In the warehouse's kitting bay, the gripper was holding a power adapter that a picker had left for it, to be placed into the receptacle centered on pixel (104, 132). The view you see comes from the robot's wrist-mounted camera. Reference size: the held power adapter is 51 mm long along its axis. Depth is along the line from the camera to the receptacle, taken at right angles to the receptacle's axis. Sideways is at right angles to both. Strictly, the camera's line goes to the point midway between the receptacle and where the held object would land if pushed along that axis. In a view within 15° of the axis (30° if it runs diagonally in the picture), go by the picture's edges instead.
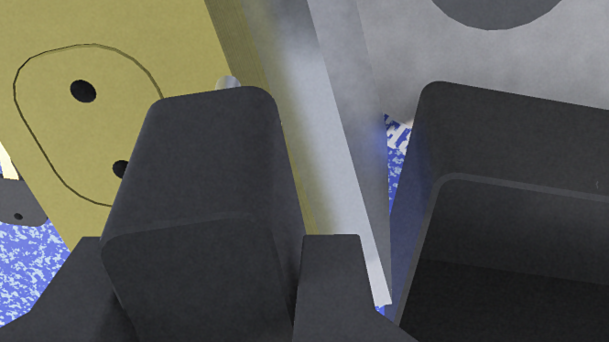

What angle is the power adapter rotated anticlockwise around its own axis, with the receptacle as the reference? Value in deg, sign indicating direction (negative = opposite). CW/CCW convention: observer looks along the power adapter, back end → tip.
-6
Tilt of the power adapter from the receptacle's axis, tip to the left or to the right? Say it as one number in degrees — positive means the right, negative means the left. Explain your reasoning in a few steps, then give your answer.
Tip at [240, 129]
50 mm back along its center line: [216, 323]
If it were straight, that would be at [175, 321]
The difference has a component of 37.0 px to the right
At about 7.81 px/mm, that's 37.0 / 7.81 = 4.7 mm
Its back end leans asin(4.7 / 50) = 5° that way, so its tip points to the left
Answer: -5
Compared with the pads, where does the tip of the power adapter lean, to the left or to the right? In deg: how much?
left, 5°
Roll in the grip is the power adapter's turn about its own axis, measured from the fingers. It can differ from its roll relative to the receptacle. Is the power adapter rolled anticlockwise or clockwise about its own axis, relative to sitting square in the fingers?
anticlockwise
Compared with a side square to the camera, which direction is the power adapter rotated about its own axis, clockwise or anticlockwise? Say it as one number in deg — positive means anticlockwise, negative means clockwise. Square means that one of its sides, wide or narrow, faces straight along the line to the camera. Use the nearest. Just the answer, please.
19
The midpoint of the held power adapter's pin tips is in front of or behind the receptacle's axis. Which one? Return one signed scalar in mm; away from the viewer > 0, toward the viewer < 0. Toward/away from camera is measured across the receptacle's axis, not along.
-21.1
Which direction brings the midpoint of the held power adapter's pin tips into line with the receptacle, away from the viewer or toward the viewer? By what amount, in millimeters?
away, 21.1 mm
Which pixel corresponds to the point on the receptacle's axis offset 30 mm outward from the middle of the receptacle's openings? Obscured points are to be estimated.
[44, 219]
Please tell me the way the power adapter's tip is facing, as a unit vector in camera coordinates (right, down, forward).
[-0.10, -0.59, 0.80]
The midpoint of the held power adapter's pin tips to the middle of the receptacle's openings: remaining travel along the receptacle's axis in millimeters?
8.9 mm
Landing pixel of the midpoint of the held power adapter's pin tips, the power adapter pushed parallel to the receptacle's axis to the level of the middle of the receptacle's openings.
[248, 108]
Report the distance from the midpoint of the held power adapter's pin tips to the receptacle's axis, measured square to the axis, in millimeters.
30.9 mm
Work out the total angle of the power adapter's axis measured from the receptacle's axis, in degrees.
6°
